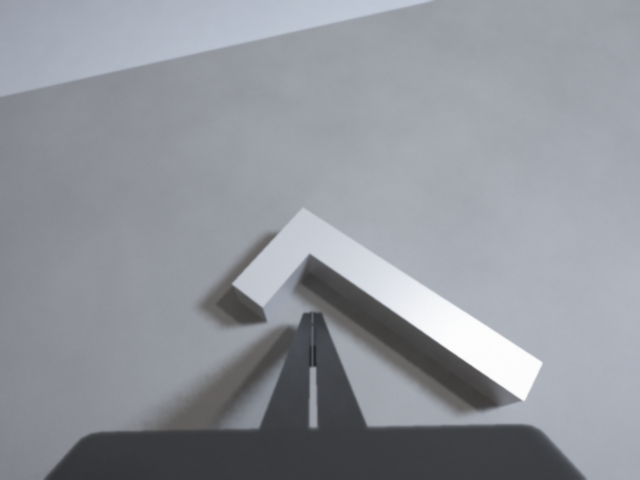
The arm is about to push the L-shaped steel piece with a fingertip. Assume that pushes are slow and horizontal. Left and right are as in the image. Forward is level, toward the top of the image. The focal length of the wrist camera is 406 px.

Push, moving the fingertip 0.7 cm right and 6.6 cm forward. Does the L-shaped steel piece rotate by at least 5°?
Yes
